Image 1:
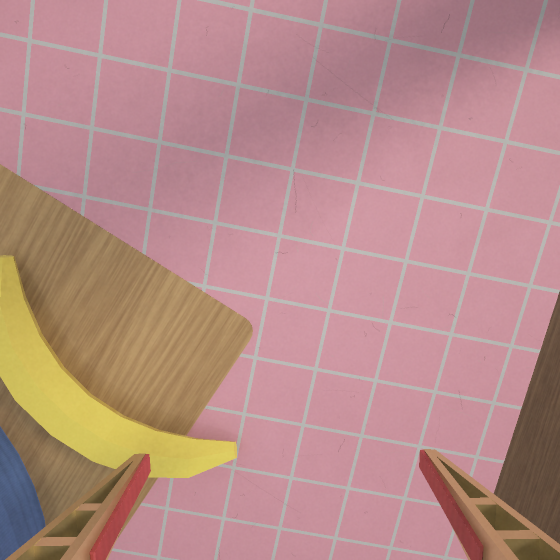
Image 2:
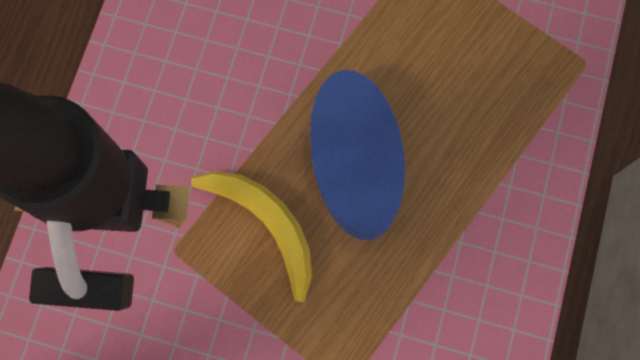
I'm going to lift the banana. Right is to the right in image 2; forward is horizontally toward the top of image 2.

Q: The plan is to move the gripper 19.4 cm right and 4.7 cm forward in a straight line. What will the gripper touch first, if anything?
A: Nothing
